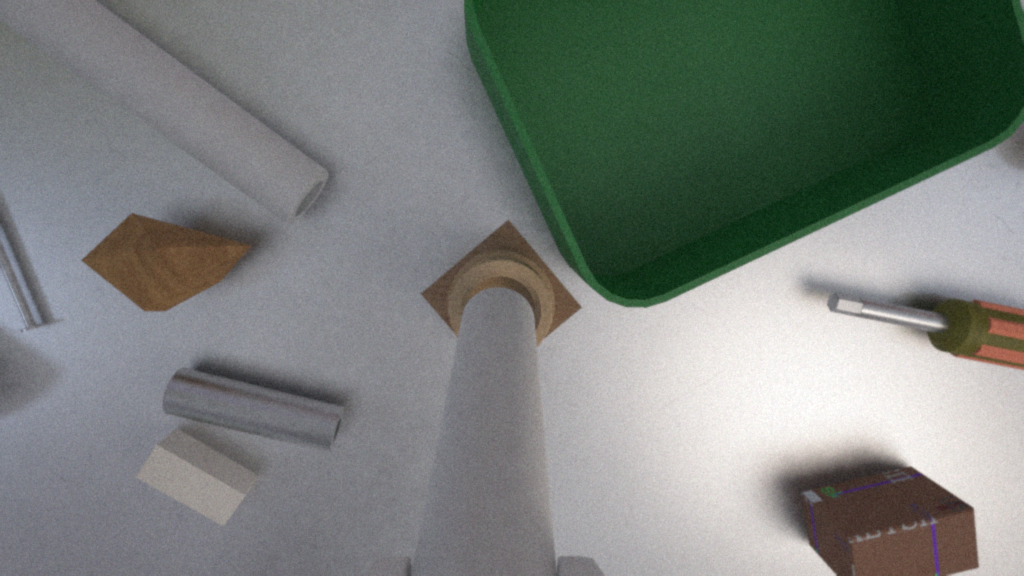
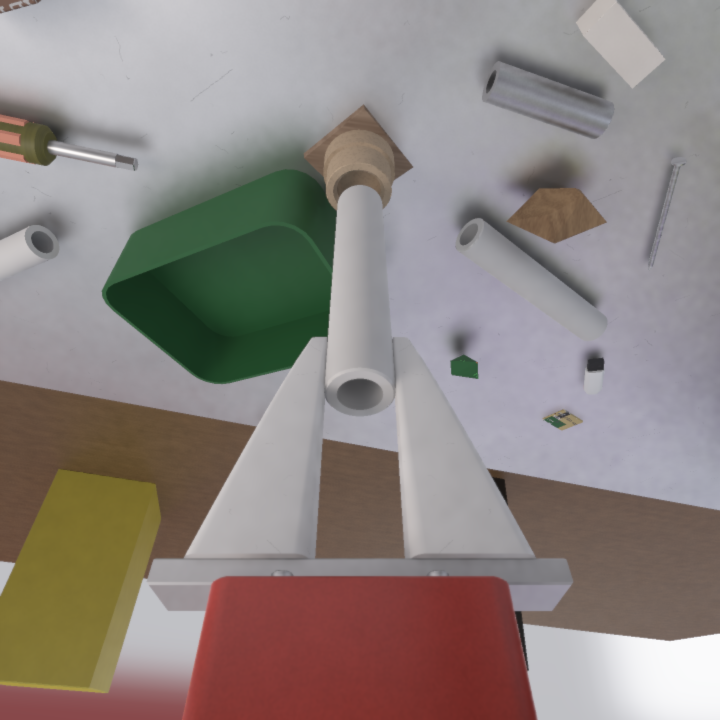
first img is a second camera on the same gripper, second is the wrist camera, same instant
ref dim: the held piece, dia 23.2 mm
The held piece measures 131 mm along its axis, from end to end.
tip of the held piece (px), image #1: (498, 321)
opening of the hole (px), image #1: (500, 311)
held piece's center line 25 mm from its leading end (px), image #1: (496, 355)
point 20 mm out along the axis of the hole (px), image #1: (500, 321)
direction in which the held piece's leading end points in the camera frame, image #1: [0.00, -0.34, 0.94]
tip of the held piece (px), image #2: (359, 206)
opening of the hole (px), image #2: (358, 192)
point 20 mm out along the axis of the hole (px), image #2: (358, 217)
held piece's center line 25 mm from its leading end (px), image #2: (359, 230)
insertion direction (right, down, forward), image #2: [0.01, -0.83, 0.55]
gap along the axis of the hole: 13.2 mm
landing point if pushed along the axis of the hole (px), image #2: (360, 190)
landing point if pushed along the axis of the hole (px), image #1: (498, 314)
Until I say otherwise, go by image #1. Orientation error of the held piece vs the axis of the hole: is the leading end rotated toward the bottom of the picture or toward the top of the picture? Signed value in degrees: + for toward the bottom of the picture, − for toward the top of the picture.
-13
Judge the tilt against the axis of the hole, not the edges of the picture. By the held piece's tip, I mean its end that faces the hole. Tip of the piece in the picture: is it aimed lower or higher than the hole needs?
higher
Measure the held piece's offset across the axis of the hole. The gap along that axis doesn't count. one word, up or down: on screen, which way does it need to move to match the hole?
up
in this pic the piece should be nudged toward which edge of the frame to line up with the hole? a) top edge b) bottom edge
a
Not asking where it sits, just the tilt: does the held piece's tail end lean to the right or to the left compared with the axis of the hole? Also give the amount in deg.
0°
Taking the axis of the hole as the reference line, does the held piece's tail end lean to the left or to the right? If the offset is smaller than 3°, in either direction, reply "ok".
ok
